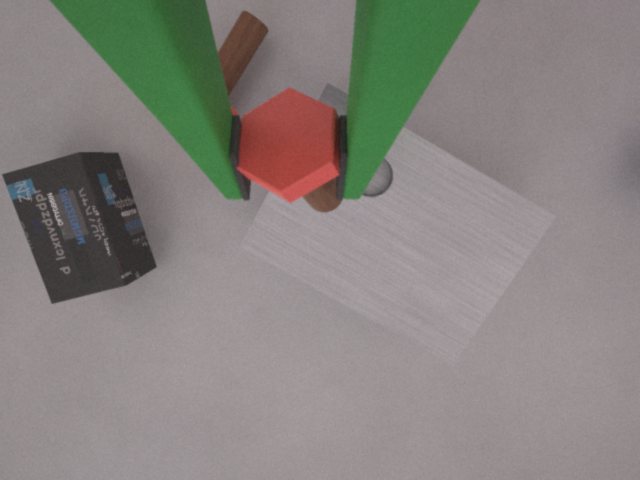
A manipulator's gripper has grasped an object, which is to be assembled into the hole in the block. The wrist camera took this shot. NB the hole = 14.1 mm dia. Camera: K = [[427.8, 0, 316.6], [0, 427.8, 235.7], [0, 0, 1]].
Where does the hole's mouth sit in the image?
[372, 176]
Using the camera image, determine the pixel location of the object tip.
[325, 194]
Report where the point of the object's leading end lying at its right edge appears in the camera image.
[342, 193]
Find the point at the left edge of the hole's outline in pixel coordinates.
[351, 176]
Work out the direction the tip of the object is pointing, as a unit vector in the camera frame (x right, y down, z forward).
[0.25, 0.22, 0.94]
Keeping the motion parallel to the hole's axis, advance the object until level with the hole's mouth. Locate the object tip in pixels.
[327, 190]
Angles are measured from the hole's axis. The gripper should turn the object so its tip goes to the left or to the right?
So the tip goes to the left.
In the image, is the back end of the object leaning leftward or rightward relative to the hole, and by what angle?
Leftward, 11°
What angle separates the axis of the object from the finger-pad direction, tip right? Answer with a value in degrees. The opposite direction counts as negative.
14
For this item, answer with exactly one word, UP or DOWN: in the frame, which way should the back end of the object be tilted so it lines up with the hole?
DOWN
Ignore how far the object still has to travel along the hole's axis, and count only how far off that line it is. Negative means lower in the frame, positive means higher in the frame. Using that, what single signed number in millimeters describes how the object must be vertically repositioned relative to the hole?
+5 mm
